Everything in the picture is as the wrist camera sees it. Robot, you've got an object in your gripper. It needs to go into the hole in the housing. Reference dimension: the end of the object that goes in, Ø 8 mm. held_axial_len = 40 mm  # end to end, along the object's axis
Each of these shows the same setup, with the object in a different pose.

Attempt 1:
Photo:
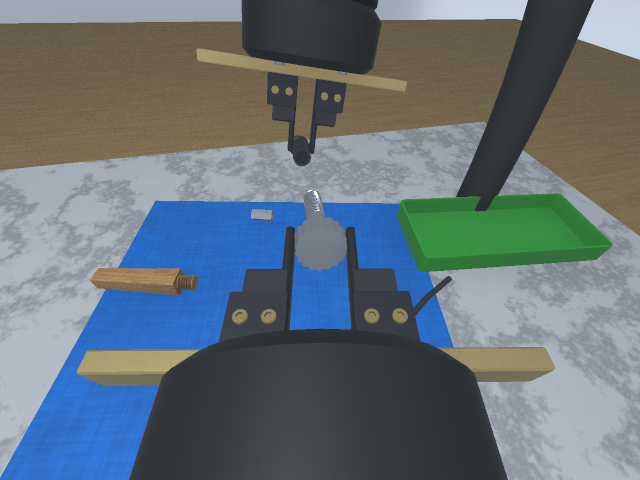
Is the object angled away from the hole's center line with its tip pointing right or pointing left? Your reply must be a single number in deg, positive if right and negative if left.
2

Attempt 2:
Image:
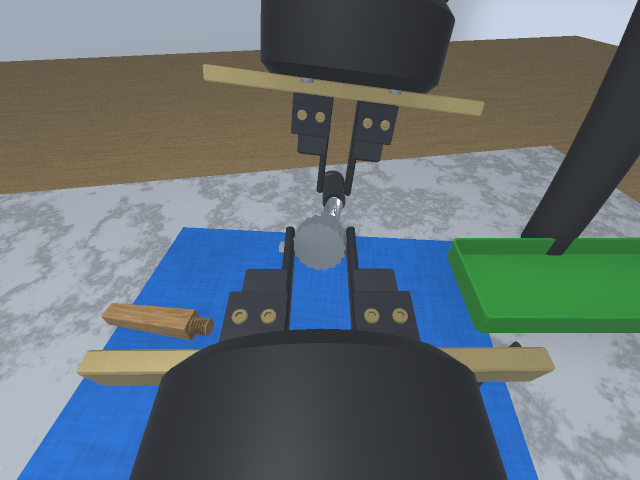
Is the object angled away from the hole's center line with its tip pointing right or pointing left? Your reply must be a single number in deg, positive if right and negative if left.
10

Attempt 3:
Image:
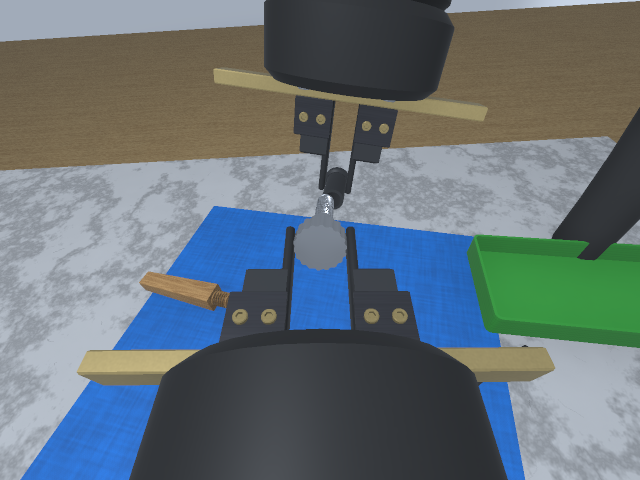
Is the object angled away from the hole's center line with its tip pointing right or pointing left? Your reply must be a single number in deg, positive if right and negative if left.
-3

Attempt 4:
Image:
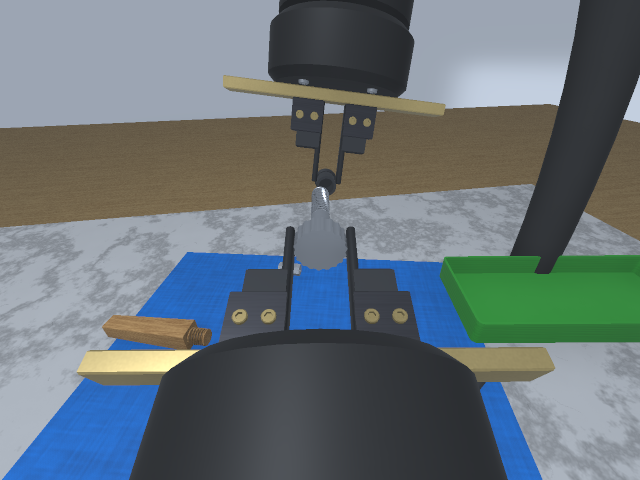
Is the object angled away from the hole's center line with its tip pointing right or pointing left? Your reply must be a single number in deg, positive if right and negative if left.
0
